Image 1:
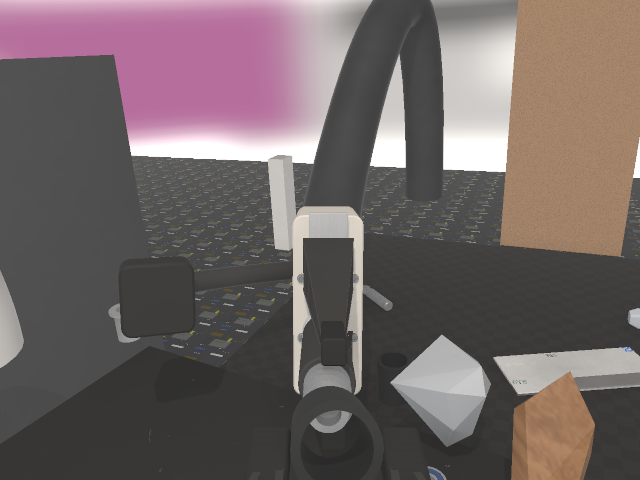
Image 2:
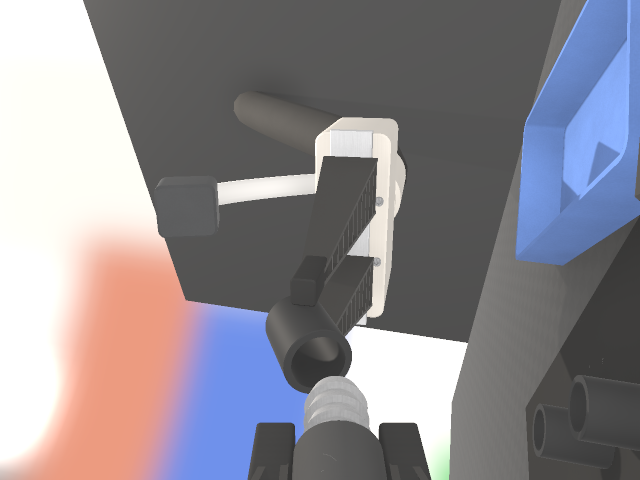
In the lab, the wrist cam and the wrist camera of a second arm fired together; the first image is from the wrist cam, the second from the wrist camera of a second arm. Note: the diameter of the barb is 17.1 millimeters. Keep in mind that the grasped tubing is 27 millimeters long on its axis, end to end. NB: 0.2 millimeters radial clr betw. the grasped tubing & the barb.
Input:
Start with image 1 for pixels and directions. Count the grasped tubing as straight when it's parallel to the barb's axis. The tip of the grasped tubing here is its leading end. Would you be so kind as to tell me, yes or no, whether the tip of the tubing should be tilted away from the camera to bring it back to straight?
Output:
No
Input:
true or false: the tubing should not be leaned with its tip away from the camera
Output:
true
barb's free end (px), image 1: (328, 413)
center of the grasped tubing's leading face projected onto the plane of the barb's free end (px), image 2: (318, 396)
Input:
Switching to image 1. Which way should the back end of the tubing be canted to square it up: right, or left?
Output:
It should be canted left.
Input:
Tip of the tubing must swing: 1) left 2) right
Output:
2
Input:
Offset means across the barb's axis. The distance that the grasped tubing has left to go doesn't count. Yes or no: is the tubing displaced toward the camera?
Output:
Yes
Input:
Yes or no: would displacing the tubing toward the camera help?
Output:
No
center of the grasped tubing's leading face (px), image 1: (329, 425)
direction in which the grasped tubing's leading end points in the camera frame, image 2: [0.30, 0.28, -0.91]
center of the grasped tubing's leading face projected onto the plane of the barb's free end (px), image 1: (328, 399)
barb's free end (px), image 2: (335, 396)
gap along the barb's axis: 16.3 mm
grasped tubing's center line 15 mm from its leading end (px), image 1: (333, 437)
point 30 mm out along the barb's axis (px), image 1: (330, 468)
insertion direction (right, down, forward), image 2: [0.00, 0.34, -0.94]
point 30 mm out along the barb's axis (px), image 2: (332, 338)
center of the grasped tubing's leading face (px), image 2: (318, 362)
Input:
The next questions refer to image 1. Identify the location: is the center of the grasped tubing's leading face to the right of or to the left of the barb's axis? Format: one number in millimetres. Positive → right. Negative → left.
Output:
0.4
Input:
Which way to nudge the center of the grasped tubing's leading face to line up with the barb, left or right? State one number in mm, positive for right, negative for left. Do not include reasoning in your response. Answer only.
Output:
-0.4
